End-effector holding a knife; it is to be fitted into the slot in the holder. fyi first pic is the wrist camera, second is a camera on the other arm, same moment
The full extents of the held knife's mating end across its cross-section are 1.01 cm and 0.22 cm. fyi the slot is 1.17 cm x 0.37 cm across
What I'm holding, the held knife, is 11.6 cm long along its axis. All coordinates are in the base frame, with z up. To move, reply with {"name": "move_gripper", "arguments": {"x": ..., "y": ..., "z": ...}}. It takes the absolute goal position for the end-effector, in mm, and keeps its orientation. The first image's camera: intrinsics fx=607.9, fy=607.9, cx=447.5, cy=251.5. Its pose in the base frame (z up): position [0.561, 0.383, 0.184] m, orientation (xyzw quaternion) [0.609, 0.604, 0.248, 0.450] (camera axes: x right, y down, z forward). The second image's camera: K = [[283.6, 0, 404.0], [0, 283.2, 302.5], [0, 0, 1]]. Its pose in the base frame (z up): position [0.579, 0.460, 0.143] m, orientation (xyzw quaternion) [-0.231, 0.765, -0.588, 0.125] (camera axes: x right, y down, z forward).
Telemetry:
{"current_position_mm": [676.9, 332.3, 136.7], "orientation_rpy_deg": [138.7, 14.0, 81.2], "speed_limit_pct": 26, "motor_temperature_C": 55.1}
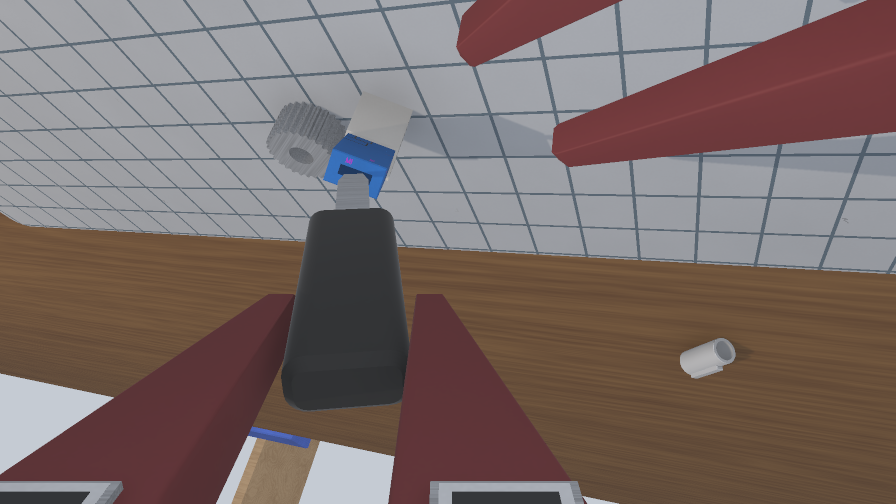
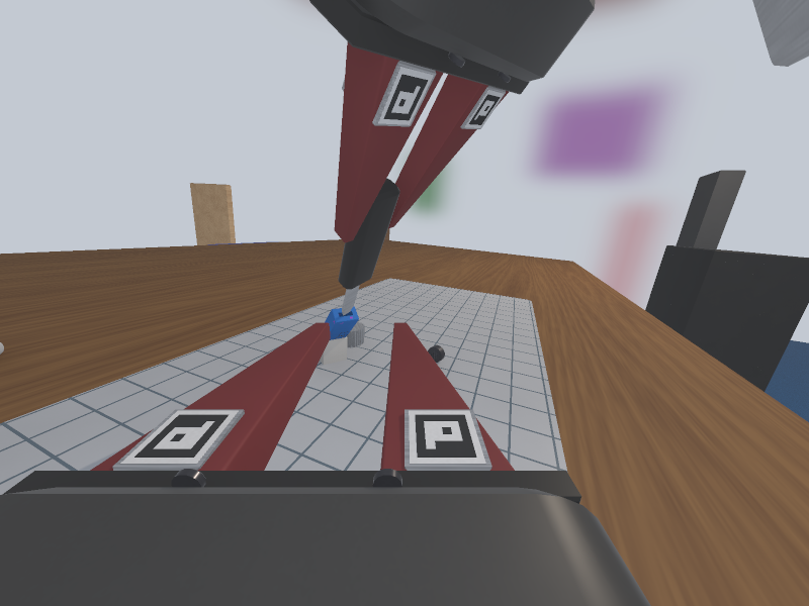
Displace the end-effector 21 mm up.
{"name": "move_gripper", "arguments": {"x": 676.9, "y": 332.3, "z": 157.7}}

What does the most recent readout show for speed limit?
26%
